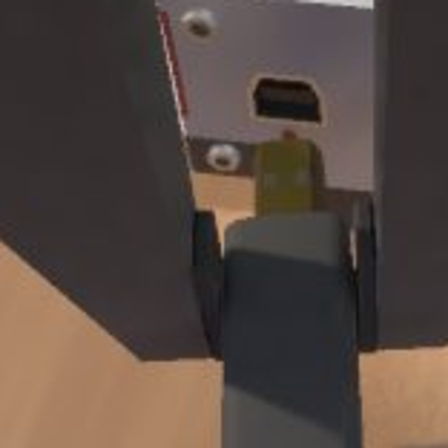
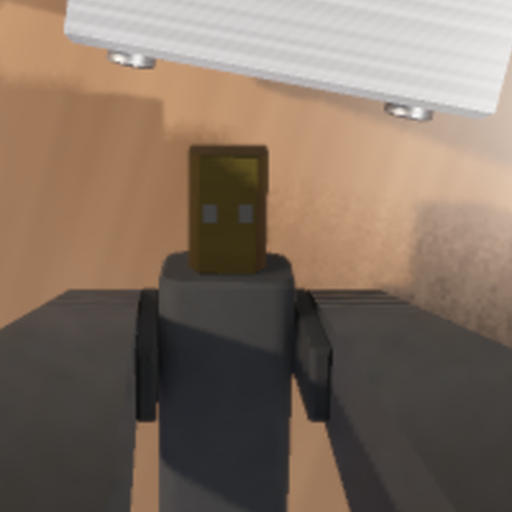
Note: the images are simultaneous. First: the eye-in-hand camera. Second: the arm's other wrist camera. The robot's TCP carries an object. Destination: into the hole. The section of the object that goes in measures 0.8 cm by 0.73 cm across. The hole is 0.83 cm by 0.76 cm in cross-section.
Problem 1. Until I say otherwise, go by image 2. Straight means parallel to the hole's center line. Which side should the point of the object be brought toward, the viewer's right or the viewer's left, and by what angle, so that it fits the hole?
The viewer's right, 10°

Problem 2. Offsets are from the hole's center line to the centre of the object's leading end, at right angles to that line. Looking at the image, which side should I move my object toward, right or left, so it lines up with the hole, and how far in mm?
Left, 1.7 mm
